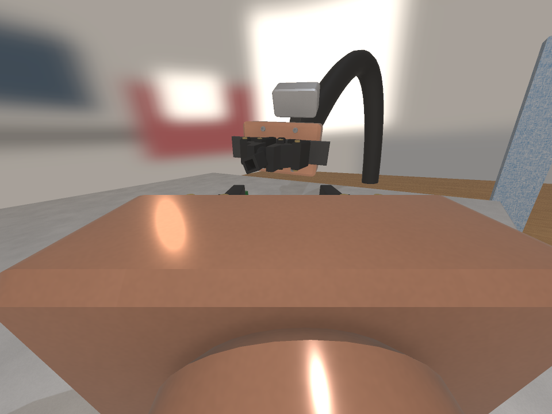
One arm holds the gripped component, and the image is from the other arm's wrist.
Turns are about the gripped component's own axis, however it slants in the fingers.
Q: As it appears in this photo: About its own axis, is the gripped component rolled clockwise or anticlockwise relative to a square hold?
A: Anticlockwise

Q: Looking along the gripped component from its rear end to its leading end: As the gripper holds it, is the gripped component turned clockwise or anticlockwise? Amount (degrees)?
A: Clockwise, 21.6°
